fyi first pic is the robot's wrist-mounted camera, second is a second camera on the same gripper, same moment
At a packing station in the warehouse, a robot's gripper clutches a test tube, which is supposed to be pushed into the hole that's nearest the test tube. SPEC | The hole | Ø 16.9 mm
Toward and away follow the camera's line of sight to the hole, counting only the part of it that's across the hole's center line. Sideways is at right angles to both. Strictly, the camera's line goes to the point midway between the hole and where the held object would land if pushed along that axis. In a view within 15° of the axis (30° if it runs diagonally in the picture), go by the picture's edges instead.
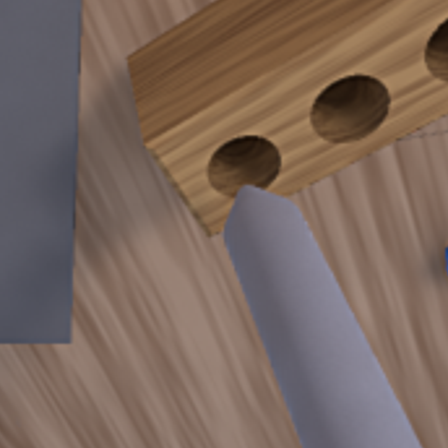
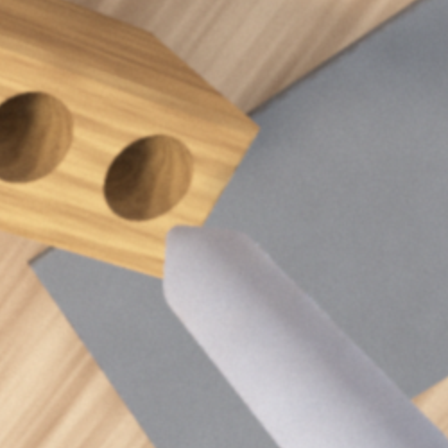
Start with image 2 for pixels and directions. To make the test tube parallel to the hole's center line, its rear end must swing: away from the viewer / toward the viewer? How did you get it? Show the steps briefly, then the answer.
Tip at (177, 235)
50 mm back along its center line: (317, 394)
If it were straight, that would be at (324, 405)
The difference has a component of 12.9 px toward the viewer
At about 5.14 px/mm, that's 12.9 / 5.14 = 2.5 mm
Its rear end leans asin(2.5 / 50) = 3° that way, so its tip points away from the viewer
Answer: away
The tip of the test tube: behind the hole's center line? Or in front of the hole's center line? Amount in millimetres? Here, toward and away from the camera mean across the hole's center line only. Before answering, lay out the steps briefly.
Image 2: tip at (177, 235), hole at (148, 179)
Image 1: tip at (246, 193), hole at (243, 167)
Let g be the gap along the axis, d the offset away from image 2's camera, and s the offset to the right in image 2
s ≈ -2.6 mm
In image 2 it looks 10.4 mm out along the axis: 0.58 g + 0.82 d + 0.01 s = 10.4
In image 1 it looks -1.2 mm across the axis (right is positive): -0.97 d - 0.25 s = -1.2
Solving: g = 15.3 mm, d = 1.9 mm
Answer: 1.9 mm behind
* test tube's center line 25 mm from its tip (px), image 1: (275, 256)
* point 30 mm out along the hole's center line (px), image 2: (221, 260)
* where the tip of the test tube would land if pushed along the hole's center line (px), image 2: (142, 195)
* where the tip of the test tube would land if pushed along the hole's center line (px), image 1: (235, 159)
